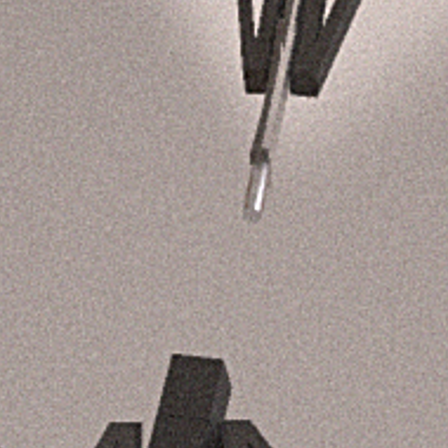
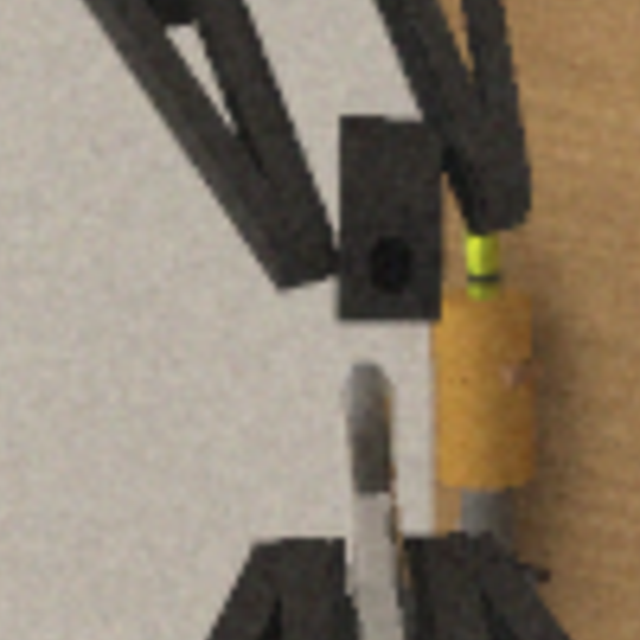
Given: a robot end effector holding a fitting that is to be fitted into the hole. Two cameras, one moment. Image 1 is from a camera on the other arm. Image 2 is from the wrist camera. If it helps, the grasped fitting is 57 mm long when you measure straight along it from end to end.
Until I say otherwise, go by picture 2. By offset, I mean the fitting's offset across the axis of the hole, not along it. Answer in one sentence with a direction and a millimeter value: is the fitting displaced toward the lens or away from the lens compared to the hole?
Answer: It is displaced 1 mm toward the lens.

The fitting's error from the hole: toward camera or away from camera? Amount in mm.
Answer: Toward camera, 1 mm.

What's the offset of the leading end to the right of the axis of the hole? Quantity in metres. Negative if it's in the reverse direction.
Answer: -0.002

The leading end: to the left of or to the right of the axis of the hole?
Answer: Left

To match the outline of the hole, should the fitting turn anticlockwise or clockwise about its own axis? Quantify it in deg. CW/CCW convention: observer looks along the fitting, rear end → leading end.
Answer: Can't tell exactly from this view: somewhere between 19° clockwise and 9° anticlockwise. I'd look again from closer, or from another side.

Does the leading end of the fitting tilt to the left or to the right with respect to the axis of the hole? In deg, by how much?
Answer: Left, 1°

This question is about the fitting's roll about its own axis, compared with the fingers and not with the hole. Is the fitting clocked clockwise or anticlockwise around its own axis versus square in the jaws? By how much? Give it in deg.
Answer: Hard to tell from this view: probably between 22° clockwise and 5° anticlockwise. A closer look or another angle would help.
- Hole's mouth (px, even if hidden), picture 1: (202, 370)
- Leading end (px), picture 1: (251, 215)
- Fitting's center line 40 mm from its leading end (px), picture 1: (290, 30)
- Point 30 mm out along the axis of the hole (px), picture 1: (241, 210)
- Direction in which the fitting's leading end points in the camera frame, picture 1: [-0.18, 0.91, -0.36]
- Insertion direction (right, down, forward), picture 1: [-0.20, 0.91, -0.36]
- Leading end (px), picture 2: (364, 391)
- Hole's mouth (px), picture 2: (390, 265)
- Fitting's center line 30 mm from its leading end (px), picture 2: (378, 595)
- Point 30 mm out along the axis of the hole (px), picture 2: (396, 419)
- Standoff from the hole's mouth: 0.028 m
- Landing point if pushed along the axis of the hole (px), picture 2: (362, 248)
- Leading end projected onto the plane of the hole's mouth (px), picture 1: (215, 368)
